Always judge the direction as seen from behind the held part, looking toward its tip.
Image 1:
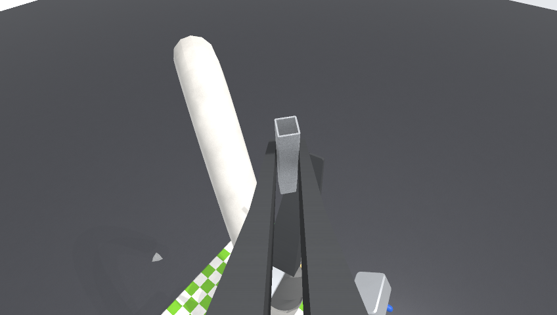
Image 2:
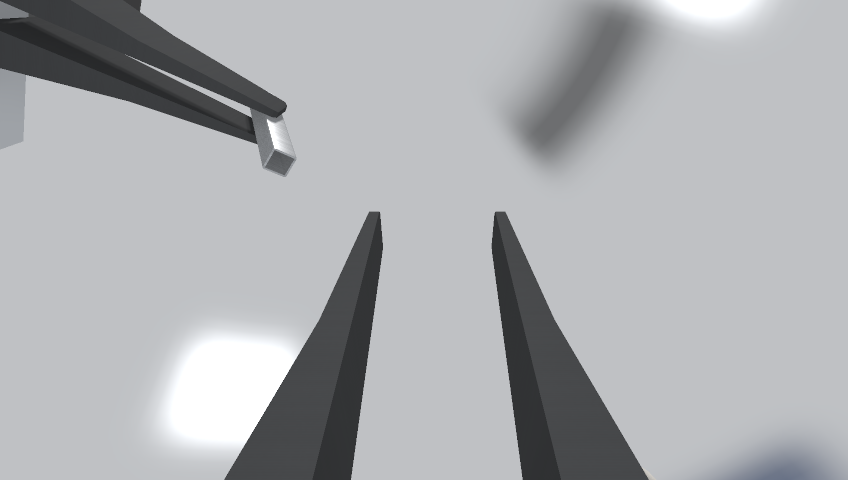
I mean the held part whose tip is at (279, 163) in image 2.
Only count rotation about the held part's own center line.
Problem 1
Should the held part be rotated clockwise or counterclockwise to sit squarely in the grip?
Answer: clockwise
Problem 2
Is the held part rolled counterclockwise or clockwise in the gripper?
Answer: counterclockwise
